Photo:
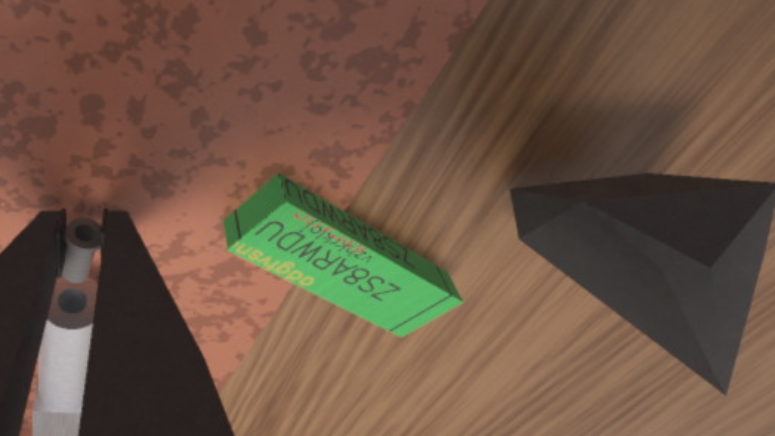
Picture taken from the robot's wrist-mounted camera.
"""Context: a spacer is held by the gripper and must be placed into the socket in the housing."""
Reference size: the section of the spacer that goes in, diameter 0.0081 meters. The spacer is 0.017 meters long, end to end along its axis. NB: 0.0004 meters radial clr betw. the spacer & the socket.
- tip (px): (74, 271)
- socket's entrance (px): (72, 300)
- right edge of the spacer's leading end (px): (88, 273)
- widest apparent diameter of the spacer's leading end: 28 px
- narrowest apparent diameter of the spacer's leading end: 23 px
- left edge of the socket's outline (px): (57, 299)
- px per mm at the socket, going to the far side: 2.9
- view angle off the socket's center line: 35°
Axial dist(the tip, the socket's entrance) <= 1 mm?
no
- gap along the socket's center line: 11.6 mm
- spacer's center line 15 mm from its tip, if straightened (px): (77, 237)
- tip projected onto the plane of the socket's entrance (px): (73, 295)
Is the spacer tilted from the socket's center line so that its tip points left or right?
left
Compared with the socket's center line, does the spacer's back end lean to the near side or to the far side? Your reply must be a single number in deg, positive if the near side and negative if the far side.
0
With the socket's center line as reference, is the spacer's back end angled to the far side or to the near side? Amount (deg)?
0°
